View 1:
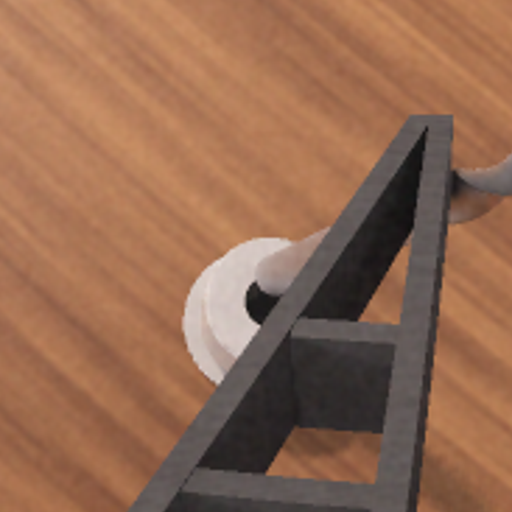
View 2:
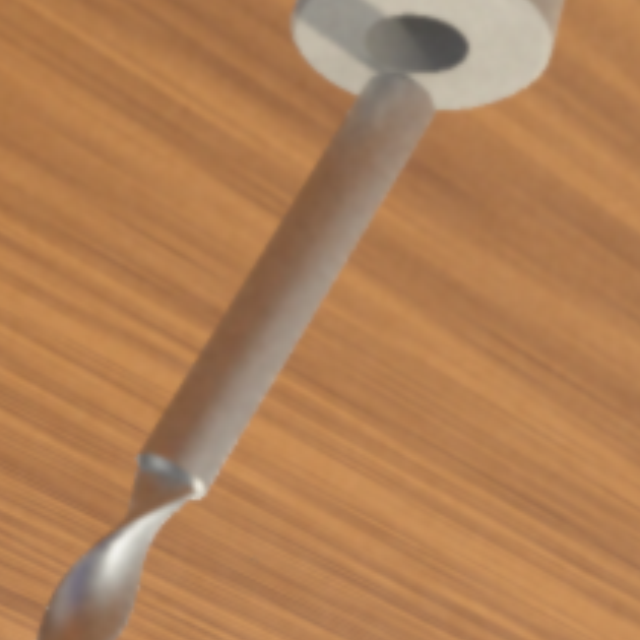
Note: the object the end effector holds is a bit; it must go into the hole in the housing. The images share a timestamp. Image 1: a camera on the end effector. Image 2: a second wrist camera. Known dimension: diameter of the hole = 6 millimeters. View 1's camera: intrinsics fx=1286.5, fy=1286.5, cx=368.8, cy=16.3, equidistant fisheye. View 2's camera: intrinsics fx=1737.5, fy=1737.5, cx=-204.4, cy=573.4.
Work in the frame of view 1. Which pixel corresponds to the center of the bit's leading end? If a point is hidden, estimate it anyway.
(272, 275)
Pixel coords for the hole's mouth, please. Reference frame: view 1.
(271, 301)
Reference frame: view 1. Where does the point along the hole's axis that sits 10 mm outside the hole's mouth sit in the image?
(279, 287)
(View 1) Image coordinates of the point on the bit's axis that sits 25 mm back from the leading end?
(363, 237)
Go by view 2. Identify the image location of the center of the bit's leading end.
(403, 93)
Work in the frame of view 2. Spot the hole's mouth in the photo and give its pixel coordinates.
(416, 44)
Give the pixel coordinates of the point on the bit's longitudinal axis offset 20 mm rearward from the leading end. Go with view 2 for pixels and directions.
(239, 362)
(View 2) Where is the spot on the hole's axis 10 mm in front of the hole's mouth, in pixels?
(376, 194)
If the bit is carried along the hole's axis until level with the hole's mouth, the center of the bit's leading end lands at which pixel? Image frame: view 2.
(409, 69)
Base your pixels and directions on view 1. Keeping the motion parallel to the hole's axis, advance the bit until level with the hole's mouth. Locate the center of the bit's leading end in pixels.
(271, 278)
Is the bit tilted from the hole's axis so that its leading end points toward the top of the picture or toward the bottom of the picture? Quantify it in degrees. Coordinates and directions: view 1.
Up, 0.7°
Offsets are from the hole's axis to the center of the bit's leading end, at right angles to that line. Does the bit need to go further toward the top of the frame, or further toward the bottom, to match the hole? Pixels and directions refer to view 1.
Further toward the bottom
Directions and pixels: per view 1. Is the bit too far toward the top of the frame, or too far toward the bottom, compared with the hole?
Too far toward the top
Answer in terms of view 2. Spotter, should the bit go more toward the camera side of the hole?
Yes
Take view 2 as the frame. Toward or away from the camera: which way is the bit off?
Away from the camera
